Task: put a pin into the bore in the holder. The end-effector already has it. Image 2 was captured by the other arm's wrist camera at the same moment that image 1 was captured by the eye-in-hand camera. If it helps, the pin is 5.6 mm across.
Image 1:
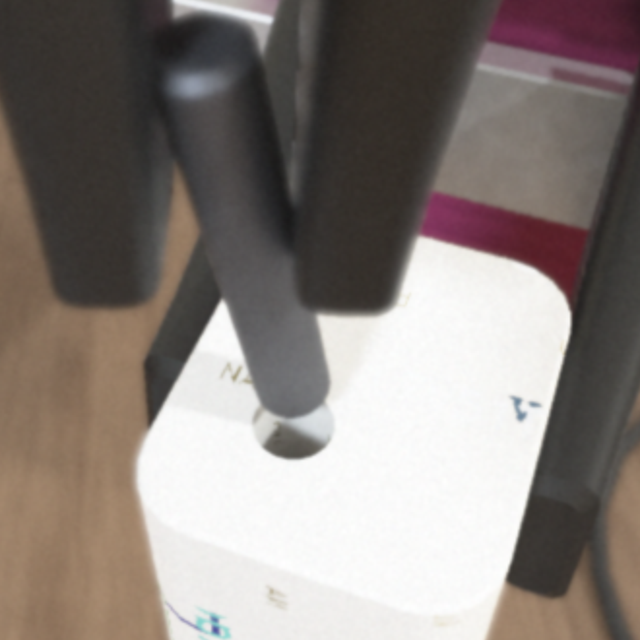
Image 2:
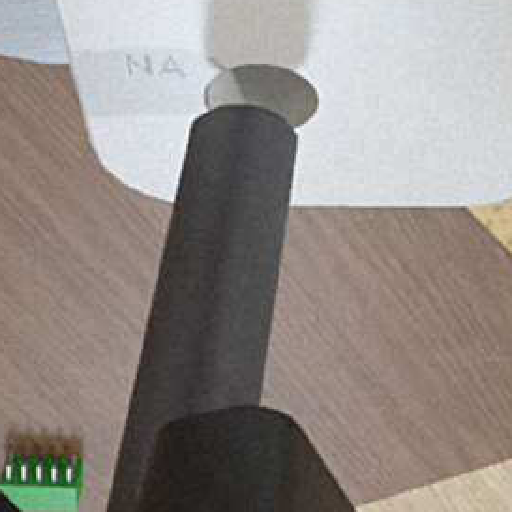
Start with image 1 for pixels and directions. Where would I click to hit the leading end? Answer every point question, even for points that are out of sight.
(294, 388)

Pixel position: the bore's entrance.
(293, 424)

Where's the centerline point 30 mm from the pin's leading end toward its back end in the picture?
(214, 105)

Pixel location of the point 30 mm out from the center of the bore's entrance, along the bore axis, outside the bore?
(294, 107)

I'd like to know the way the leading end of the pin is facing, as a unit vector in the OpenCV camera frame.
[0.14, 0.56, 0.82]

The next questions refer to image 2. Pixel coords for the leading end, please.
(247, 123)

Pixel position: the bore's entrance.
(261, 100)

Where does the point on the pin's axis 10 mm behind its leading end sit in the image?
(211, 319)

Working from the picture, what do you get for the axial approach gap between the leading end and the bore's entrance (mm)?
2.6 mm

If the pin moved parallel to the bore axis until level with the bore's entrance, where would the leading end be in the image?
(251, 84)

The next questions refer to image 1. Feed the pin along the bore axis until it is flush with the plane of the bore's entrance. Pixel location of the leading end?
(294, 408)

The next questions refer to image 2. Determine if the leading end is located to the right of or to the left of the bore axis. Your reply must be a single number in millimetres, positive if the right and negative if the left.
-0.6

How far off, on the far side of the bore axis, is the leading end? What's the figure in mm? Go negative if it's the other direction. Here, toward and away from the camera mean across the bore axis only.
-1.3

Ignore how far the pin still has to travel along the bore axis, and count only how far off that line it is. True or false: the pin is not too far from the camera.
True

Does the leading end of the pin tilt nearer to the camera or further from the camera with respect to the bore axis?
Nearer

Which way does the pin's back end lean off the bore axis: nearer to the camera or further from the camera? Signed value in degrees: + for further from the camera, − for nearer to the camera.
+10

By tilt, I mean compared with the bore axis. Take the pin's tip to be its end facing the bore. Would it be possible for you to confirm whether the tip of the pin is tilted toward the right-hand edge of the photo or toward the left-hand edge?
It is tilted toward the right-hand edge.
